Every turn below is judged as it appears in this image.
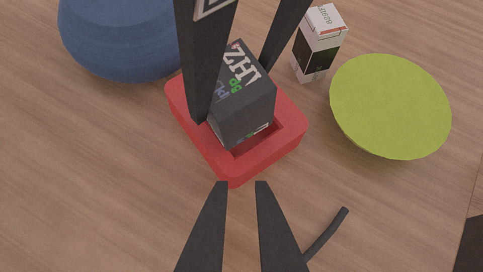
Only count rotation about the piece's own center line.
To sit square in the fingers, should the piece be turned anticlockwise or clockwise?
anticlockwise
